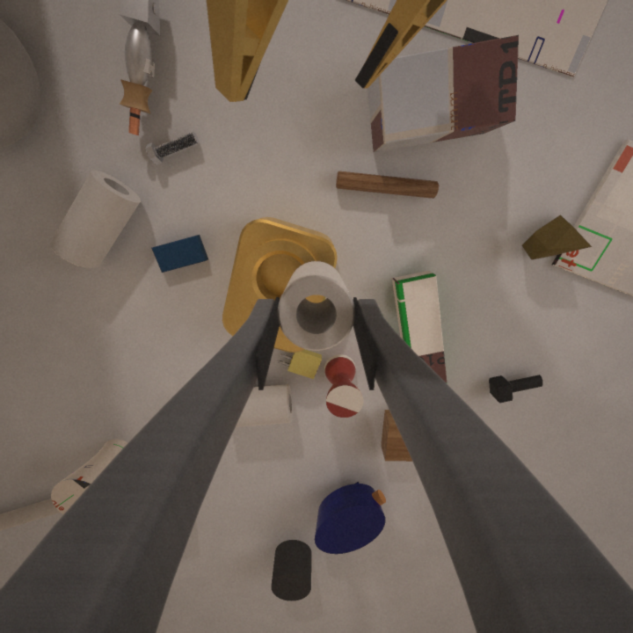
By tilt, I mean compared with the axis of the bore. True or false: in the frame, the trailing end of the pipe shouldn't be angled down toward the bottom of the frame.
False
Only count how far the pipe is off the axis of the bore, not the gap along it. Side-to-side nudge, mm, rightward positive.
-18 mm
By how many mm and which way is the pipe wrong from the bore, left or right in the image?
18 mm right
